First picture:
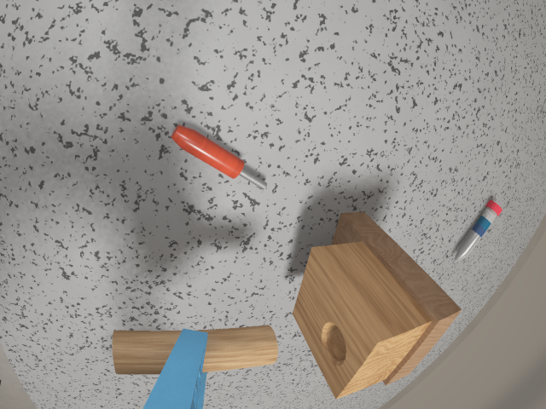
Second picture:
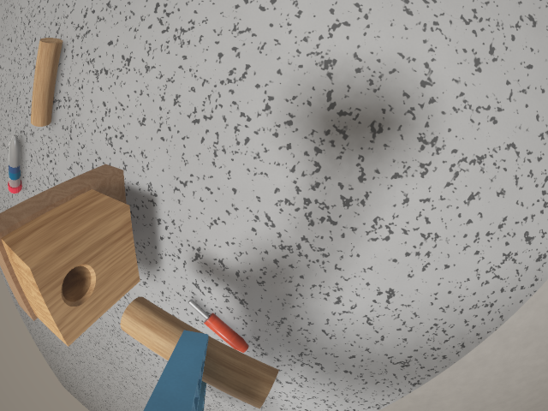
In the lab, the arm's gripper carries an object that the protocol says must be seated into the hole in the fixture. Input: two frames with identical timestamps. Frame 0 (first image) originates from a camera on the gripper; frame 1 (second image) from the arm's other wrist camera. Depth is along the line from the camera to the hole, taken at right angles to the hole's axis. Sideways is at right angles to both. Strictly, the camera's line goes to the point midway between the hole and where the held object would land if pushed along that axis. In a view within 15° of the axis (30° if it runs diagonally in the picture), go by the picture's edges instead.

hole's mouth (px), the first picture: [333, 344]
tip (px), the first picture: [269, 344]
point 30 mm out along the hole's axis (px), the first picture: [275, 358]
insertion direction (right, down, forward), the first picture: [0.94, -0.03, 0.35]
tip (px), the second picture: [133, 314]
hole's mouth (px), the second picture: [79, 285]
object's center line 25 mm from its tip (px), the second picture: [178, 343]
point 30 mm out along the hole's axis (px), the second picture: [121, 315]
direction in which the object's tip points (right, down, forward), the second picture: [-0.91, -0.37, 0.19]
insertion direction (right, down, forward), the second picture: [-0.93, -0.28, 0.24]
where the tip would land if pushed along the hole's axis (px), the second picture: [89, 284]
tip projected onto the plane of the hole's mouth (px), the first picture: [330, 331]
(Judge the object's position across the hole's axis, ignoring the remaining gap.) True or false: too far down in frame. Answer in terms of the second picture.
False
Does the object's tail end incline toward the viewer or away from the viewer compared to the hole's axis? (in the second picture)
away
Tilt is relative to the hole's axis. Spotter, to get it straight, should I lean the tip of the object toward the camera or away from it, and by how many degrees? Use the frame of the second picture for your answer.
Away from the camera, 5°
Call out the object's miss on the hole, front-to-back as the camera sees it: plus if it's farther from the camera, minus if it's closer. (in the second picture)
+6.0 mm
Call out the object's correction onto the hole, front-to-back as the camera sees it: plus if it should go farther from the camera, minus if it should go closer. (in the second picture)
-6.0 mm
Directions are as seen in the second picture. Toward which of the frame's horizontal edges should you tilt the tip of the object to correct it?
Toward the bottom edge
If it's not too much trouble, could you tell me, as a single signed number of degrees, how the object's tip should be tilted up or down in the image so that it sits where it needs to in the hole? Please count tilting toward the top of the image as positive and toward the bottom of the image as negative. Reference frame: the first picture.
+3°
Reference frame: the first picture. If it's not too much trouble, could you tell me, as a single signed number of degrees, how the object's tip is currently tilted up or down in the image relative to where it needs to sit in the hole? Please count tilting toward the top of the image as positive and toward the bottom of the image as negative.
-3°
